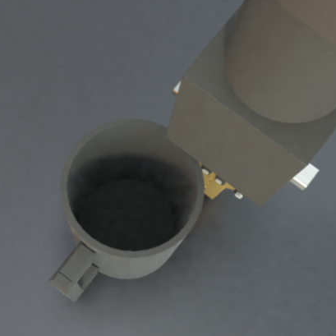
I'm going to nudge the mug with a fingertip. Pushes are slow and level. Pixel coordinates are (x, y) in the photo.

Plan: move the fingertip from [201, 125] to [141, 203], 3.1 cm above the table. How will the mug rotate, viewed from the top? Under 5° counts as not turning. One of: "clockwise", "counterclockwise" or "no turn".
no turn
